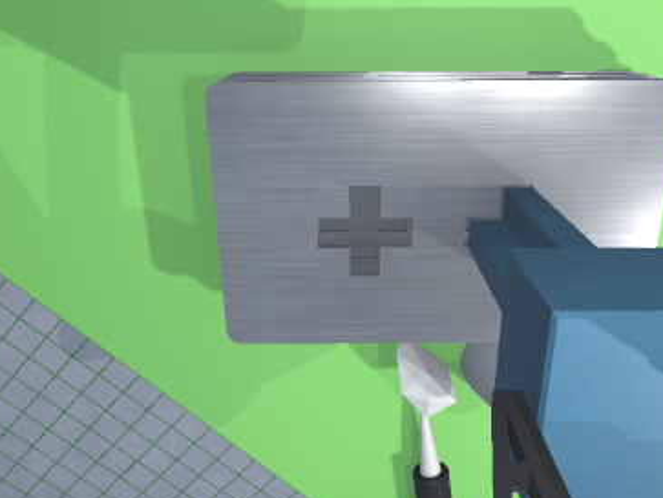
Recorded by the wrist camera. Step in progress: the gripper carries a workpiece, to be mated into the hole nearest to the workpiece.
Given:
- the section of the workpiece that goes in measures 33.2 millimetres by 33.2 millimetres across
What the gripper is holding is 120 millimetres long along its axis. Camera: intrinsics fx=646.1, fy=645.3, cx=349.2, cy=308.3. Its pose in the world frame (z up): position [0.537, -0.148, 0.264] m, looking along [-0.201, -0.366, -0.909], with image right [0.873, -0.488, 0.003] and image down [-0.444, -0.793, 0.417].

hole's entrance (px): [512, 232]
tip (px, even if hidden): [513, 232]
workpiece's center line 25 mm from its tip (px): [531, 255]
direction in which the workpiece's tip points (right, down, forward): [0.00, -0.41, 0.91]
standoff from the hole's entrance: 2.2 mm
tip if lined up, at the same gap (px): [513, 234]
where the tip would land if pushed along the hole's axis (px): [512, 230]
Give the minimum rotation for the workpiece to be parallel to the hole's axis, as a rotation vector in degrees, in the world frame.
[0, 0, 0]
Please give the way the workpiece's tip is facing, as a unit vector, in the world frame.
[0.00, 0.00, -1.00]
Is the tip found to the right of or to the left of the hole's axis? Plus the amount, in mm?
0.0 mm
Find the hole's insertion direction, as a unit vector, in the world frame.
[0.00, 0.00, -1.00]
